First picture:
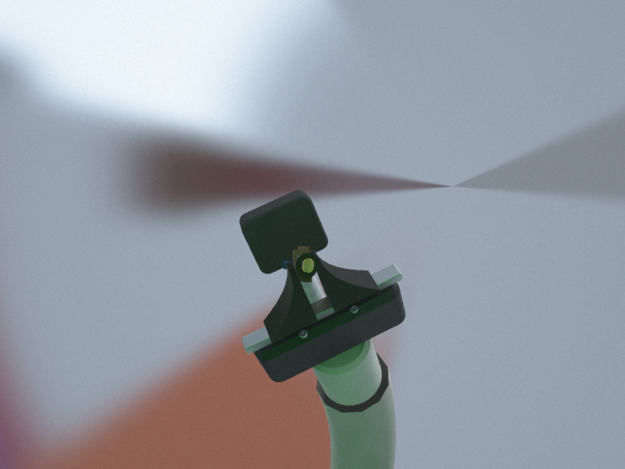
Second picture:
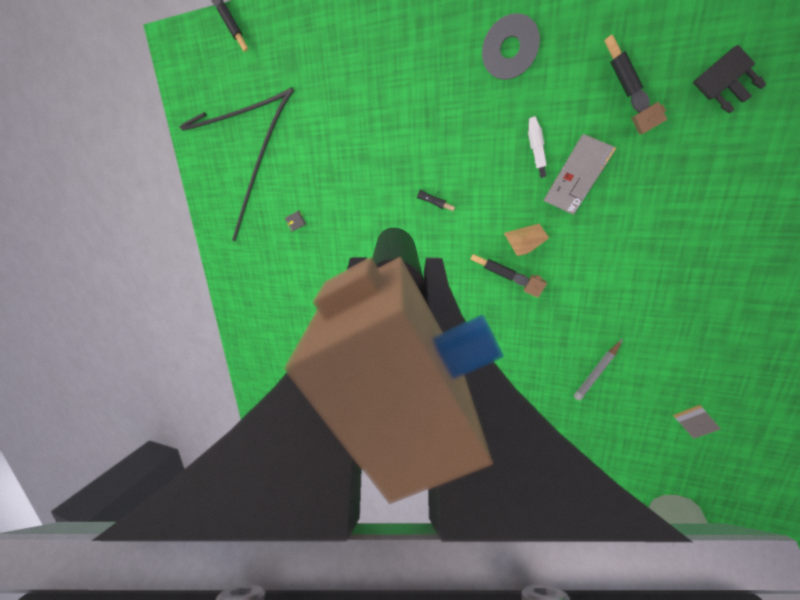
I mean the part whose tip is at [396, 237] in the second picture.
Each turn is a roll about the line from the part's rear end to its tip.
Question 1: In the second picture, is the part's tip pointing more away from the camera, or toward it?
Away
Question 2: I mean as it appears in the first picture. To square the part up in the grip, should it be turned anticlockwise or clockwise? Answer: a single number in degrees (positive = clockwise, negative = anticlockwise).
-29
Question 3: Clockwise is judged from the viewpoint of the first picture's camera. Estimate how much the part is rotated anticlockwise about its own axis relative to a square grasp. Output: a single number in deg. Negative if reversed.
-29
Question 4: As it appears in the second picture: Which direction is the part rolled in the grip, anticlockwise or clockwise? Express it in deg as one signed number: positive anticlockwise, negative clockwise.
29
